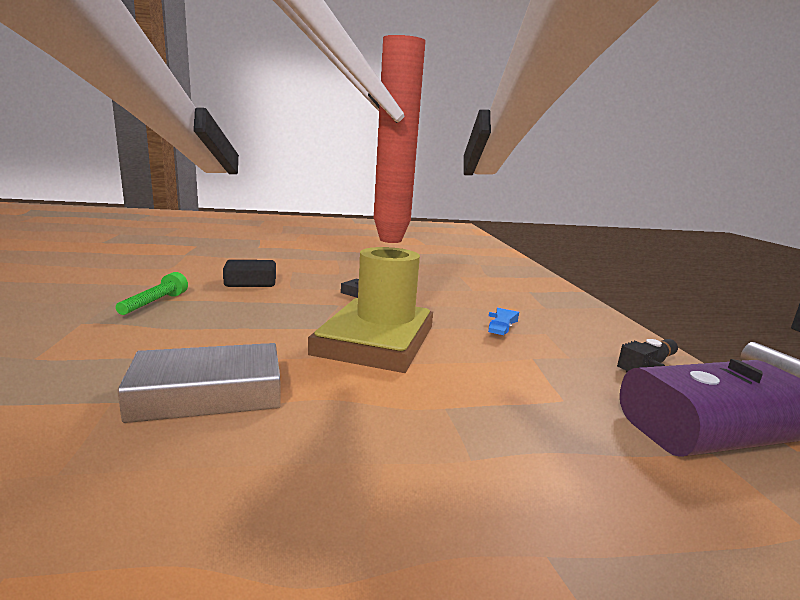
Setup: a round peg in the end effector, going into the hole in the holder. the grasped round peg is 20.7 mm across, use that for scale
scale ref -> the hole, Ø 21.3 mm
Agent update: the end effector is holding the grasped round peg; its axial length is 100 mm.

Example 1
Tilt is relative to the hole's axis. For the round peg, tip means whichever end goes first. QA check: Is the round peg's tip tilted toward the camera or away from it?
The tip is tilted 2.2° away from the camera.

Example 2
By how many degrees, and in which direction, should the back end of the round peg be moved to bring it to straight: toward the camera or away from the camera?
2.2°, away from the camera

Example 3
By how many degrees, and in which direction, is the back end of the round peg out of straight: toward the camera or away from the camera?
2.2°, toward the camera
